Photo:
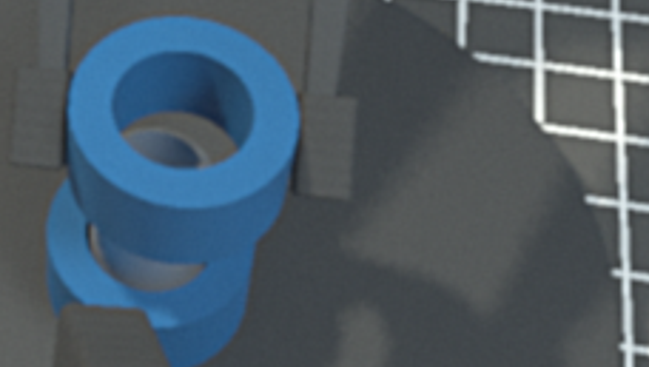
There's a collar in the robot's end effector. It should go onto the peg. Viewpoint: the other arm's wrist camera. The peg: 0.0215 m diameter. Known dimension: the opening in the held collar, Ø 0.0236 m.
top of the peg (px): [154, 173]
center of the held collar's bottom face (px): [175, 169]
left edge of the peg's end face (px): [104, 167]
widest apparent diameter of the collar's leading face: 221 px
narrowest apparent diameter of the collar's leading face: 184 px
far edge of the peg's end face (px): [158, 131]
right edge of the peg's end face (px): [204, 178]
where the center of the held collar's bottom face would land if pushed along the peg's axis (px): [175, 175]
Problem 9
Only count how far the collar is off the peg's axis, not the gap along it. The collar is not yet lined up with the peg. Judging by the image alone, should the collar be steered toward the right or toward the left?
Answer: Toward the left
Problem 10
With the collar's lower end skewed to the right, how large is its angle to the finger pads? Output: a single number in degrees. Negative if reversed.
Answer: -1
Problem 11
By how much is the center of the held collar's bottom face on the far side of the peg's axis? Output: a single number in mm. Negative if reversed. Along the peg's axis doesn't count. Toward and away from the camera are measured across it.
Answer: 0
